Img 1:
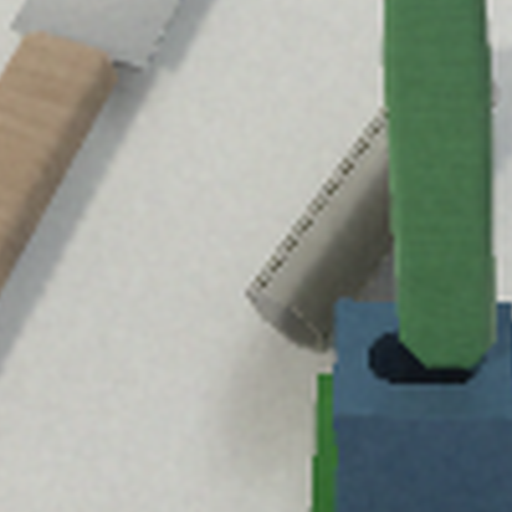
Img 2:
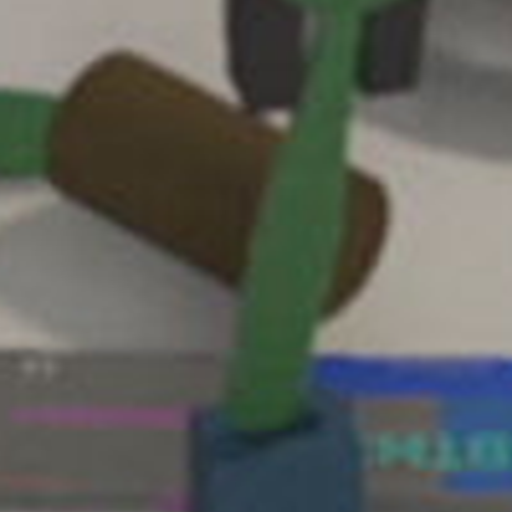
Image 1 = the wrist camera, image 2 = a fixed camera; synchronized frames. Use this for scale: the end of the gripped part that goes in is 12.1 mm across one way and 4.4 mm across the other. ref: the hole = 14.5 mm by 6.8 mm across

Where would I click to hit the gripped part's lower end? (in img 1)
[448, 358]

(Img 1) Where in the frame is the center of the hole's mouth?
[425, 357]

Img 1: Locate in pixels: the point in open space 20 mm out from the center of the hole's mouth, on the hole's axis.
[421, 288]

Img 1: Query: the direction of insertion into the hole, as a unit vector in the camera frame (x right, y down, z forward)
[0.07, 0.65, 0.76]

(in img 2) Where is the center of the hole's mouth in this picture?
[275, 425]

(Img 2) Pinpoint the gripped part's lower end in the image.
[256, 423]

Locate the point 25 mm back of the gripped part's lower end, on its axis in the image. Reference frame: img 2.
[276, 325]

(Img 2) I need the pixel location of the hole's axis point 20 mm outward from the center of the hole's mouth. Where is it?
[279, 315]

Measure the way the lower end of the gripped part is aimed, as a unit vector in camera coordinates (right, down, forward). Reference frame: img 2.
[-0.04, 0.49, 0.87]

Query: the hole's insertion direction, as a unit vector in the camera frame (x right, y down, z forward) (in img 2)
[0.04, 0.74, 0.67]

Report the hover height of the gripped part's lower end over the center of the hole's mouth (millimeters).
0.7

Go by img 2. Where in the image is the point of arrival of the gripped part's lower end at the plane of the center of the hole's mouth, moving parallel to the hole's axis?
[256, 427]

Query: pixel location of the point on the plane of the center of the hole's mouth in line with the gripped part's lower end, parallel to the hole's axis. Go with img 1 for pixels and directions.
[448, 360]

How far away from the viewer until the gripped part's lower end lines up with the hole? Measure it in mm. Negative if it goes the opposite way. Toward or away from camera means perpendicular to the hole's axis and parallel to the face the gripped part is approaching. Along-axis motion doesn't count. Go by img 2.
0.5

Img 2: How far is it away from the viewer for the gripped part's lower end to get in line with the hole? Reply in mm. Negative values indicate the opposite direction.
0.5

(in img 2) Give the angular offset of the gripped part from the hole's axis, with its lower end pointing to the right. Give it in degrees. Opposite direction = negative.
-6

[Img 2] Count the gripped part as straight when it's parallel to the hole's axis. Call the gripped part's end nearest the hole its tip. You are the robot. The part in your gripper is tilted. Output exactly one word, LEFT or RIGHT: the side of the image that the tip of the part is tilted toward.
LEFT

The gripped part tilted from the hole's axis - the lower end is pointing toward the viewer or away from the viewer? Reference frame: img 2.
Away

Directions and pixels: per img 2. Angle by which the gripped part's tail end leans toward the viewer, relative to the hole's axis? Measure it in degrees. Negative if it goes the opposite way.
18
